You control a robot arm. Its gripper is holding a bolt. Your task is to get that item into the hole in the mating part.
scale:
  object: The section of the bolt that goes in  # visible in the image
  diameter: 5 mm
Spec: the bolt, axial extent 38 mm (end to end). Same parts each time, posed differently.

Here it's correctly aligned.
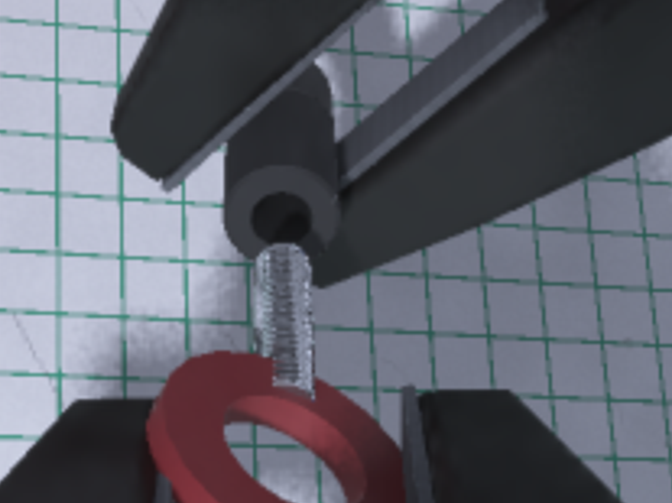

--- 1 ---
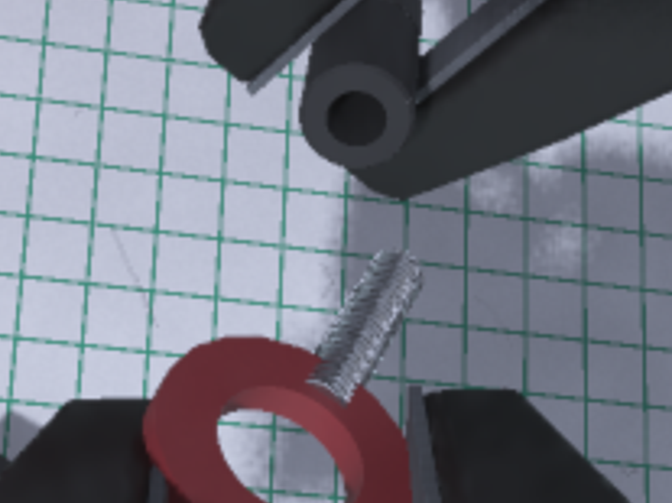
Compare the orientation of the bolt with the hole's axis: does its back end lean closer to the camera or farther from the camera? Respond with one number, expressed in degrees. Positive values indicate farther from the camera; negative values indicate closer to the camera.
1
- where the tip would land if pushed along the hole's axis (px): (406, 174)

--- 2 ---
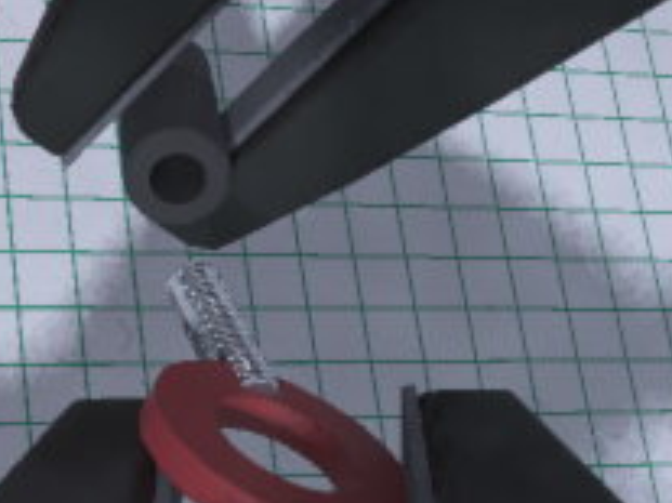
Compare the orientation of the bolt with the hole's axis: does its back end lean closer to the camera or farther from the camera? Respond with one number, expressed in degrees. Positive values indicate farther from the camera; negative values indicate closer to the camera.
-1
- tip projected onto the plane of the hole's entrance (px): (176, 165)

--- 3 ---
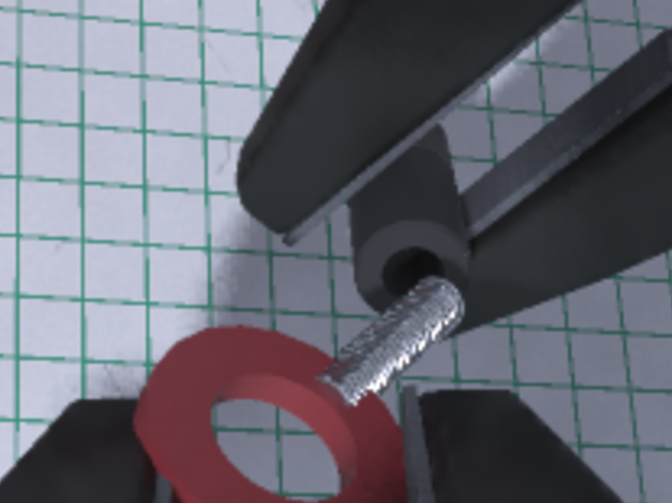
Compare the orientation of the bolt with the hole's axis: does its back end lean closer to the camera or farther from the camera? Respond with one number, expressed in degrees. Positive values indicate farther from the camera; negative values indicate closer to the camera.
-11
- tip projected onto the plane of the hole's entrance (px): (431, 255)

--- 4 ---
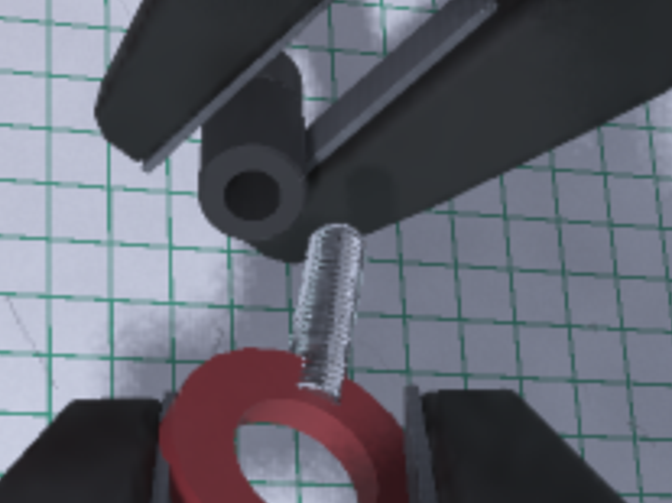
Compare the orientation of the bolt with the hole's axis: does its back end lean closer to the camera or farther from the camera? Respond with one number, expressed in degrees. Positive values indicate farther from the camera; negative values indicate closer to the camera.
7
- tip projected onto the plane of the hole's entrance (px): (330, 137)

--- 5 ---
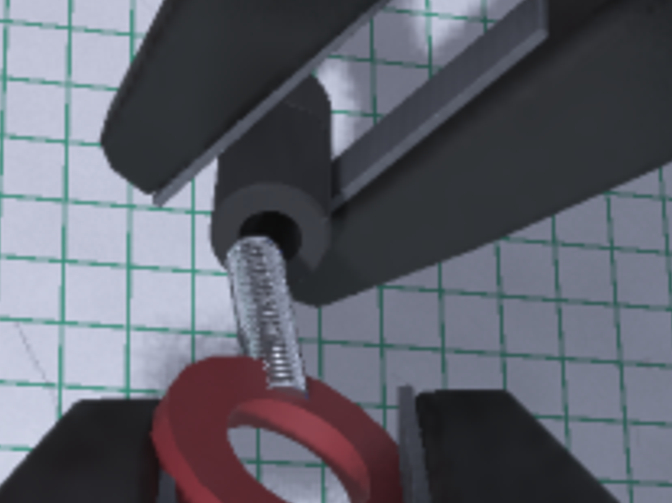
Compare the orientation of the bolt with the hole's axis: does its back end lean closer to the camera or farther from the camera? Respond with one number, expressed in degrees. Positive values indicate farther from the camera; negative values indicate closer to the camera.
2
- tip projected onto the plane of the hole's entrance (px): (255, 239)

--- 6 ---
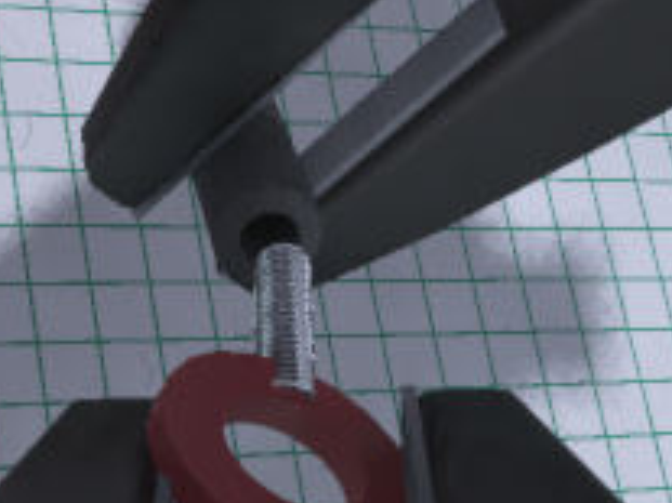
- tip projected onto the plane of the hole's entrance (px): (259, 199)

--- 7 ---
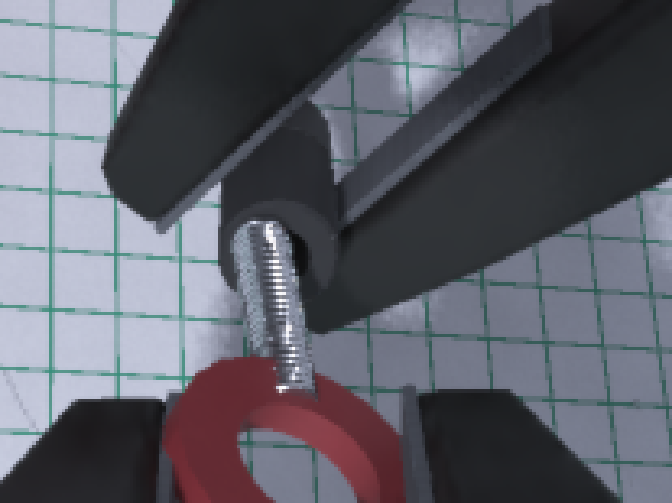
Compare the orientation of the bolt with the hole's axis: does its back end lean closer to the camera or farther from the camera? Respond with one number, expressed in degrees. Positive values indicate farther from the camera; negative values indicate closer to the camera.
12
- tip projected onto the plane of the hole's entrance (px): (260, 231)
